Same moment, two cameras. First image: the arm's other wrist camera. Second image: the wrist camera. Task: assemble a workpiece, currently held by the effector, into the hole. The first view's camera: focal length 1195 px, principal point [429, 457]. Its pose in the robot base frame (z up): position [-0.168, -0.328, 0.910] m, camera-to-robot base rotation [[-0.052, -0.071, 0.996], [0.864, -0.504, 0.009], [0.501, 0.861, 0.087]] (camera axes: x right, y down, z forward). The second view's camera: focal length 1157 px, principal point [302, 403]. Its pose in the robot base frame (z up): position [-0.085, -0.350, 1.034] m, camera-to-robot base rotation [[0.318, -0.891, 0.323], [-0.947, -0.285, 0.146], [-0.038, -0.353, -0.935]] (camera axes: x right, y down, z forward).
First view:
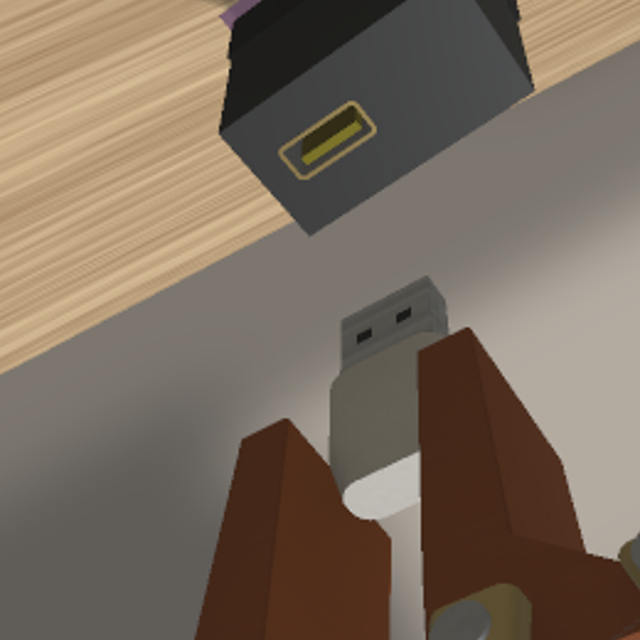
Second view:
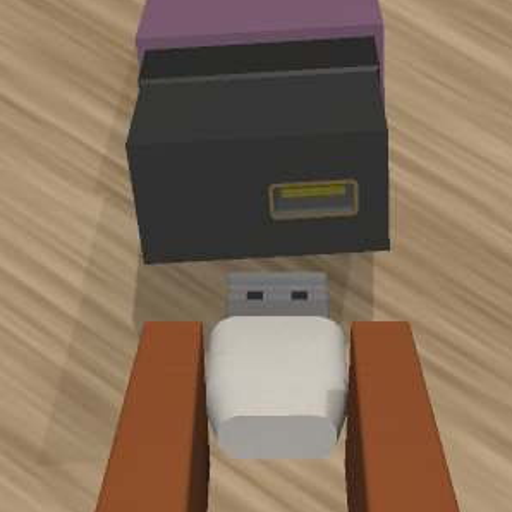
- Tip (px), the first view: [393, 310]
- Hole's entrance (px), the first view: [327, 141]
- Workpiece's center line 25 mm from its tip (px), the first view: [399, 452]
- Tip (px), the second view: [277, 286]
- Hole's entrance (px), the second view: [313, 199]
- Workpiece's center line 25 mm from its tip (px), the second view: [277, 409]
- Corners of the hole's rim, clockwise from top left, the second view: [272, 187], [353, 182], [354, 211], [274, 215]
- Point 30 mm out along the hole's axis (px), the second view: [319, 304]
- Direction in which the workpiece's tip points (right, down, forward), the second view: [-0.02, -0.60, 0.80]
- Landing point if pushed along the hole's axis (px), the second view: [277, 159]
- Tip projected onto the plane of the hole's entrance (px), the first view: [386, 159]
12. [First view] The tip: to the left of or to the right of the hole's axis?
Right
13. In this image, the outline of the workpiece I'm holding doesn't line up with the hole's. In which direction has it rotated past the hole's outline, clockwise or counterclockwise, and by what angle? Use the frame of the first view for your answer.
Clockwise, 3.8°.
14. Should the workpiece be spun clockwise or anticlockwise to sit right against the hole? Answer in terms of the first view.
anticlockwise
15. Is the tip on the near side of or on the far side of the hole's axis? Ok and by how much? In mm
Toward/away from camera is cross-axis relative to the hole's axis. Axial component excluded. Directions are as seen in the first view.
Far side, 2.6 mm
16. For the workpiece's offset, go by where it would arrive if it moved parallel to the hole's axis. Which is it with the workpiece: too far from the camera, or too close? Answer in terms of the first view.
Too far from the camera, 2.6 mm.
